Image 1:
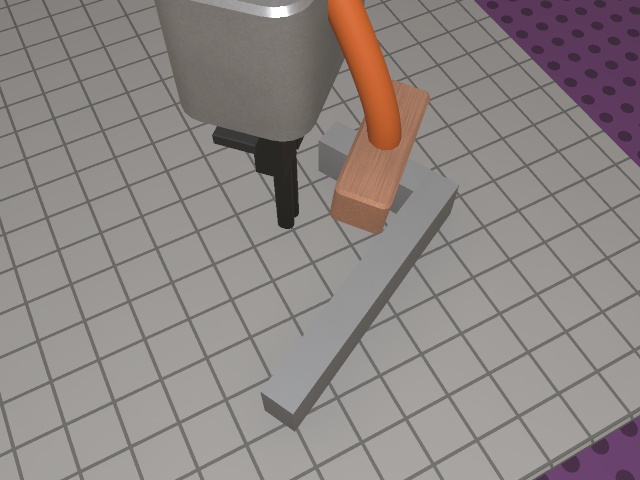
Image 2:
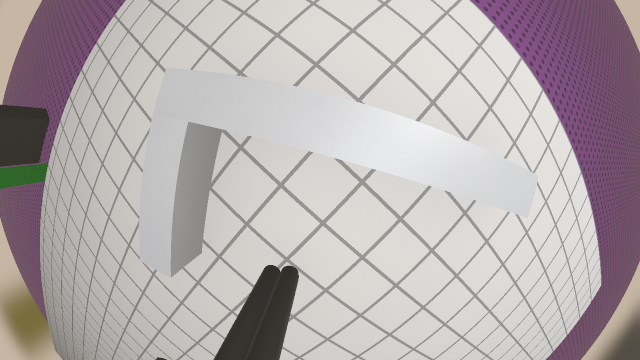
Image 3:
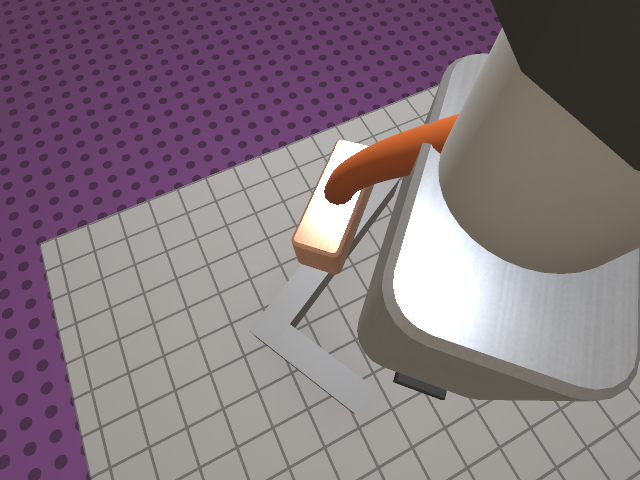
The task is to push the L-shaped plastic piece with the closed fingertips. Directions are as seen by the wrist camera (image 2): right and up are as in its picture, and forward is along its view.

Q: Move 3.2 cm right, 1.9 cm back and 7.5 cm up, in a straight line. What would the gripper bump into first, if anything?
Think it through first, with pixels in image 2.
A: Path of the gripper's tip: (281, 273) to (356, 95)
Height above the table: 0.9 cm to 2.0 cm
After 5.2 cm, a finger hits the L-shaped plastic piece at (341, 159).
Answer: The L-shaped plastic piece

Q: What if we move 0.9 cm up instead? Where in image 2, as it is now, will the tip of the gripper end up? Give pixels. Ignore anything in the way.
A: (280, 255)

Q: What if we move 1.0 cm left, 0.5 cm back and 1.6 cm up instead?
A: (256, 242)

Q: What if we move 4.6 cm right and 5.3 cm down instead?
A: (370, 355)

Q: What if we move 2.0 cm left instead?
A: (241, 270)
